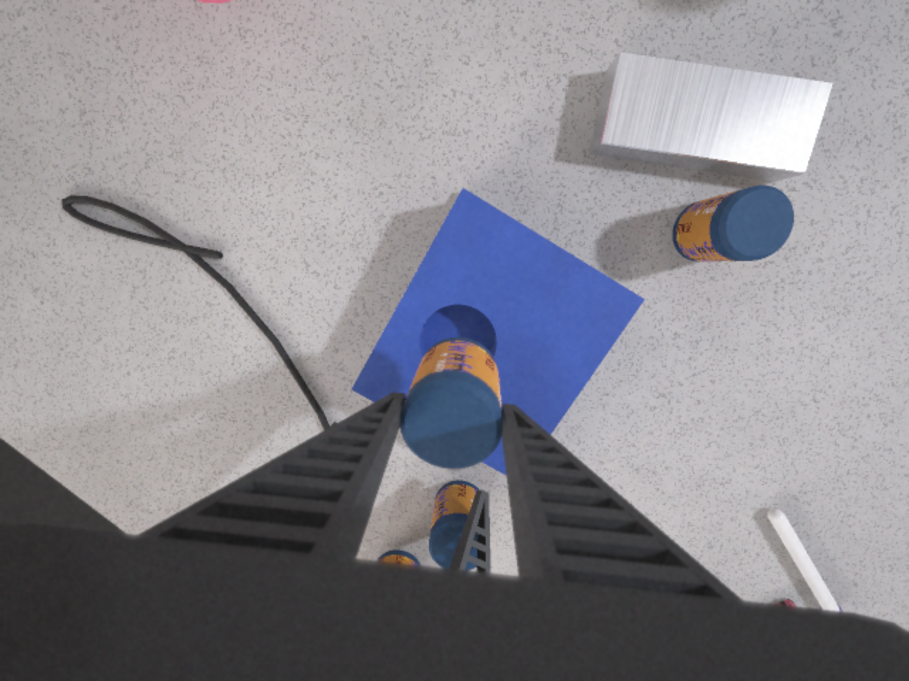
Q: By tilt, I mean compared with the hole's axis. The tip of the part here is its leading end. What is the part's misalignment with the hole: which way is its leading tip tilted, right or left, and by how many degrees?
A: Right, 2 degrees
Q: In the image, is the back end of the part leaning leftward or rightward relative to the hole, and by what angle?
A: Leftward, 2°
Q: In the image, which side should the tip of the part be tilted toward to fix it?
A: Left
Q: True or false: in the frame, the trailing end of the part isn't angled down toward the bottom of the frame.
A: False
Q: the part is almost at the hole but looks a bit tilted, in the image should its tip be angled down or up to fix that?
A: its tip should be angled down.
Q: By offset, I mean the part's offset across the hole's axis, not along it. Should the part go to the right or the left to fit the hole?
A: It should go to the left.
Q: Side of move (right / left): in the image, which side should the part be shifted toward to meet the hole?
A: Left
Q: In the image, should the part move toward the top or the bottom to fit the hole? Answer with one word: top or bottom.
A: top
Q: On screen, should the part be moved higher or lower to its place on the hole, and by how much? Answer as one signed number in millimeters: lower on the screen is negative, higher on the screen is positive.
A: +5.2 mm
